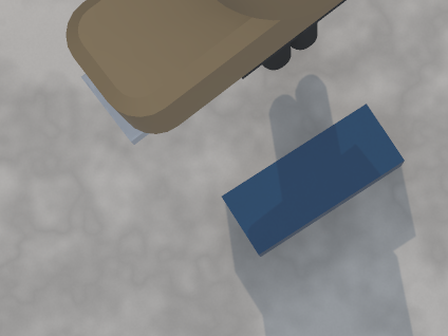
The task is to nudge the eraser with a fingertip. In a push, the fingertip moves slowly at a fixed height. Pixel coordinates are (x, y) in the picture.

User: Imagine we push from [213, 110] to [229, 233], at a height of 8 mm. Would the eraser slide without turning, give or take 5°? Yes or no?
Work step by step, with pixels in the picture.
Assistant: In the picture, it goes mostly down.
The center of mass is at [313, 180].
The push's line passes left of the center of mass.
Pushing down, left of the center of mass, turns it counterclockwise.
Answer: No
